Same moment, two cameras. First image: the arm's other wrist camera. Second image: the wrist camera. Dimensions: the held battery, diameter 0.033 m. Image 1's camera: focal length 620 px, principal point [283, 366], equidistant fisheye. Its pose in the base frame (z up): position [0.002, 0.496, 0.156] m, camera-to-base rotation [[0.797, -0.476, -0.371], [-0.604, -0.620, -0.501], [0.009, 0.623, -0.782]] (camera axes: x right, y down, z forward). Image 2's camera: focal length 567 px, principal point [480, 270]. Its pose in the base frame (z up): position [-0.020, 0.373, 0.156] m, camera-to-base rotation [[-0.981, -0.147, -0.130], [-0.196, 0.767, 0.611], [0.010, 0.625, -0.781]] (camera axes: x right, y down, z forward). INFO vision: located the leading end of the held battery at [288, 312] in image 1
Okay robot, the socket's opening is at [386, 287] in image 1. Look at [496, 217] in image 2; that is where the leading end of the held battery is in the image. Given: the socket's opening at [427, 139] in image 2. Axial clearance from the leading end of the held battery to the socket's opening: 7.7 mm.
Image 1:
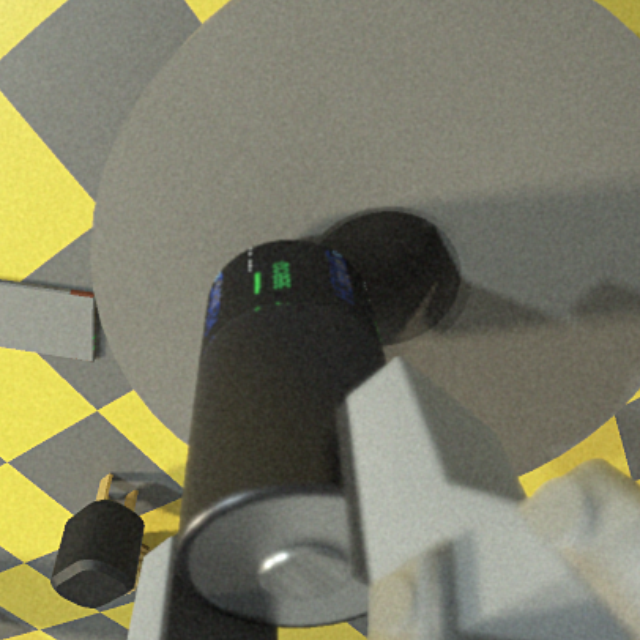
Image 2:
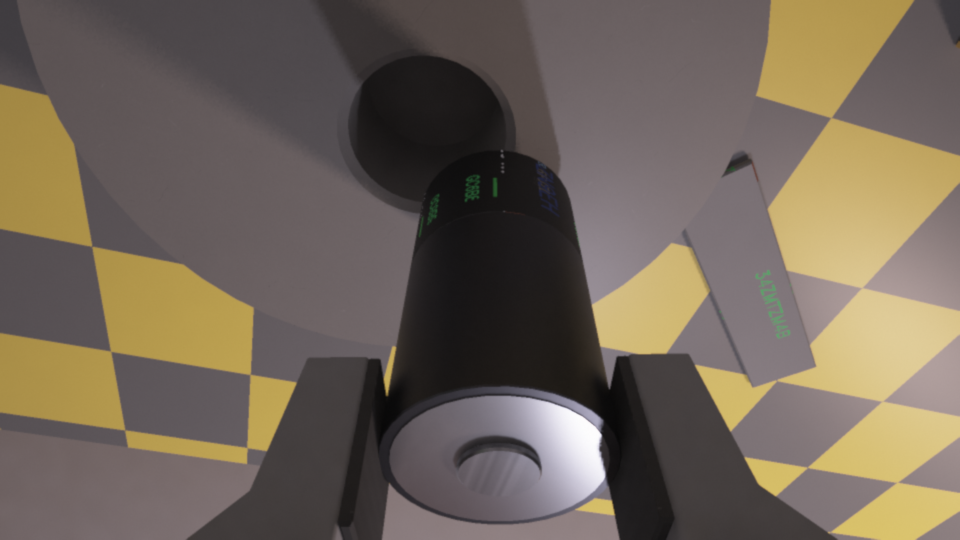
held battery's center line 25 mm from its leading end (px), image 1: [293, 391]
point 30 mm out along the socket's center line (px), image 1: [410, 377]
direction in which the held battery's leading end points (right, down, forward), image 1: [-0.03, -0.61, 0.79]
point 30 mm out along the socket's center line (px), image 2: [416, 217]
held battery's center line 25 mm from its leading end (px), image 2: [497, 292]
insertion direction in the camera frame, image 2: [-0.01, -0.63, 0.78]
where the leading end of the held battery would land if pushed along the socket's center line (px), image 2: [495, 199]
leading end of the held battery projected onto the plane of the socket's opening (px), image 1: [287, 292]
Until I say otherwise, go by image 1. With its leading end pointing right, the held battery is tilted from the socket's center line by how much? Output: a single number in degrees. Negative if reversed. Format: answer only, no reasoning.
-1
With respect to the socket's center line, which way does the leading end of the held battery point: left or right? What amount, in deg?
1° left
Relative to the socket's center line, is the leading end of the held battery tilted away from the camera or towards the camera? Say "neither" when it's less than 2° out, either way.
neither
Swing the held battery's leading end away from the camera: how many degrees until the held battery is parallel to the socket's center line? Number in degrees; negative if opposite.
-1
